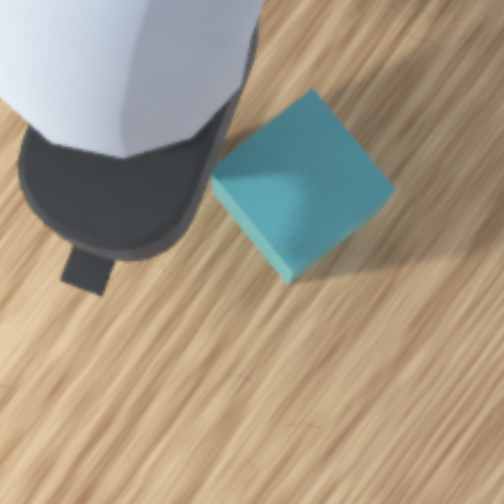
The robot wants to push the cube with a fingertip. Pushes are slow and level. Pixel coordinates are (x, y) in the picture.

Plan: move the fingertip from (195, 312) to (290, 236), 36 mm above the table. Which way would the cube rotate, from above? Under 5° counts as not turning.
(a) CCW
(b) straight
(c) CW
a
